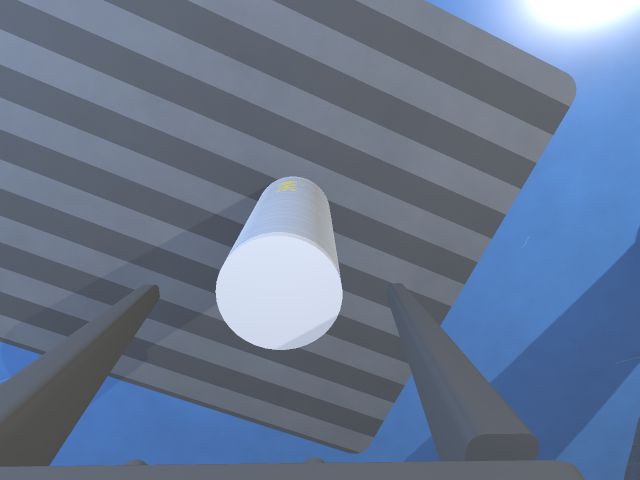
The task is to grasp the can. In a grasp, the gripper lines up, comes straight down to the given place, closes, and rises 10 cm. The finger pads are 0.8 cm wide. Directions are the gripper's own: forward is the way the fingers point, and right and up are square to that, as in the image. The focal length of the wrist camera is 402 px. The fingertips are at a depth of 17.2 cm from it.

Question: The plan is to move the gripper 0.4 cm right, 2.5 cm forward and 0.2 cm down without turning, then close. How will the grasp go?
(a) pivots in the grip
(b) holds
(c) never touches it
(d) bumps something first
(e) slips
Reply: b

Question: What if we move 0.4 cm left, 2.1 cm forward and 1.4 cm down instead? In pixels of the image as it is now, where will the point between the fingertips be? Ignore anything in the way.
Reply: (270, 297)

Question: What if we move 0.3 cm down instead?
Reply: (274, 298)

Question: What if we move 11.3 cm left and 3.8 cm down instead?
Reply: (27, 367)

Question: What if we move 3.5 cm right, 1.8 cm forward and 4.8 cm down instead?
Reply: (349, 360)
